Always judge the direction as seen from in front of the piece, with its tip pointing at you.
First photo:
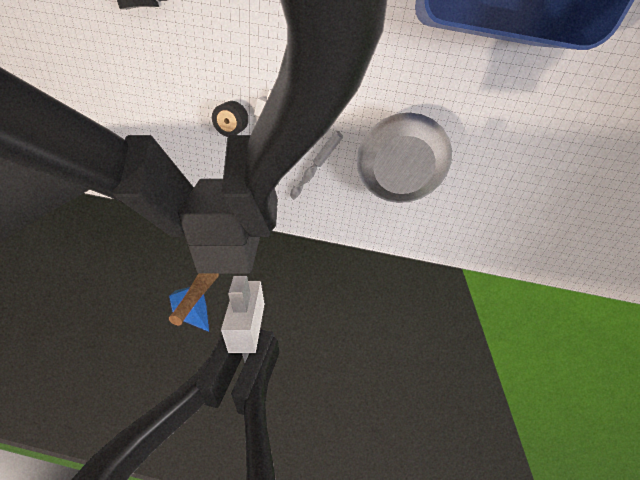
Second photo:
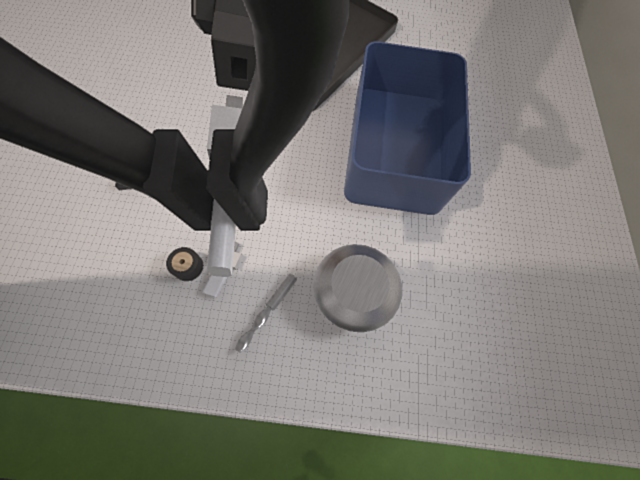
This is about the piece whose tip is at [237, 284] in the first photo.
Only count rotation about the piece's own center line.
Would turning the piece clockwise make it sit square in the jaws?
yes
